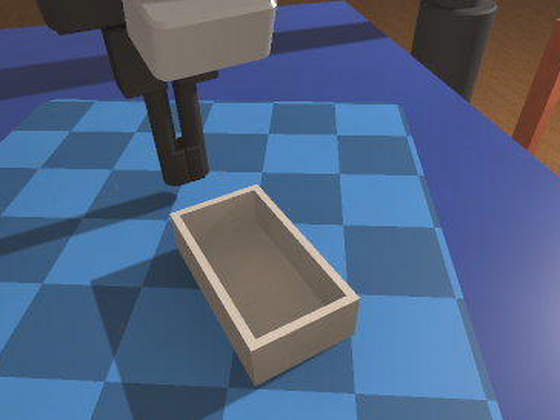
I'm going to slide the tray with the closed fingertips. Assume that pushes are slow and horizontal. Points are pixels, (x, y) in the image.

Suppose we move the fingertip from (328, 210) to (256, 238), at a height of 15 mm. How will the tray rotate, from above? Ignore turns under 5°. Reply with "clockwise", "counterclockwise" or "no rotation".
counterclockwise
